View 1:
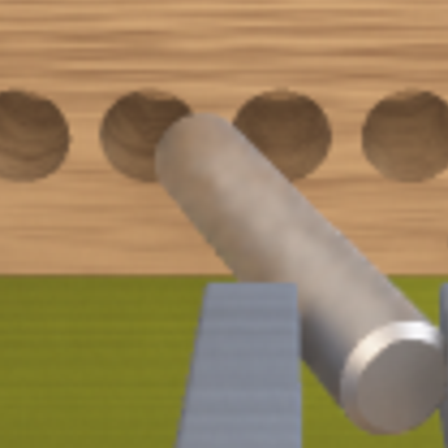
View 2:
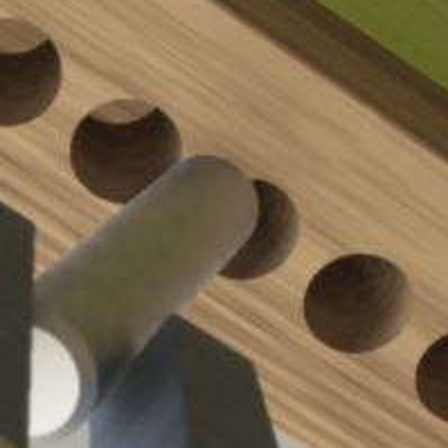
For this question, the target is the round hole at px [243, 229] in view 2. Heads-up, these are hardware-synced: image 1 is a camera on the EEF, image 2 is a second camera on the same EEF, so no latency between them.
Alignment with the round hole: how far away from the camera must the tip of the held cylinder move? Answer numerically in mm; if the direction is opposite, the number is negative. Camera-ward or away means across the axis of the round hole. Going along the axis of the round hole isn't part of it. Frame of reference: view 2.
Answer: 5
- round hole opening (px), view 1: (150, 136)

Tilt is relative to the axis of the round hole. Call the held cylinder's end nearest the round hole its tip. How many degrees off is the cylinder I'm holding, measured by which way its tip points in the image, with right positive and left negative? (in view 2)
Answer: 16°
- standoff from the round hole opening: 3 mm

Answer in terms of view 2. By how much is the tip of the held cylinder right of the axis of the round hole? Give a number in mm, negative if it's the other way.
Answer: -3

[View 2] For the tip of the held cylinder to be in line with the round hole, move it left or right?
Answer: right

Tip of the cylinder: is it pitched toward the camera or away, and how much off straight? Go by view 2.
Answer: Away, 13°

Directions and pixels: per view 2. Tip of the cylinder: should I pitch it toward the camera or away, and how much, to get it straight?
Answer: Toward, 13°
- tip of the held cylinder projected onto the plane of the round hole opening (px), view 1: (197, 145)
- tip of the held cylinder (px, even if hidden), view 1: (196, 154)
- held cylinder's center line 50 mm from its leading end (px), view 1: (363, 341)
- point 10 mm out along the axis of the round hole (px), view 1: (144, 173)
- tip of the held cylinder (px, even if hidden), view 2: (210, 203)
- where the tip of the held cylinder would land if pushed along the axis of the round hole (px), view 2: (208, 194)
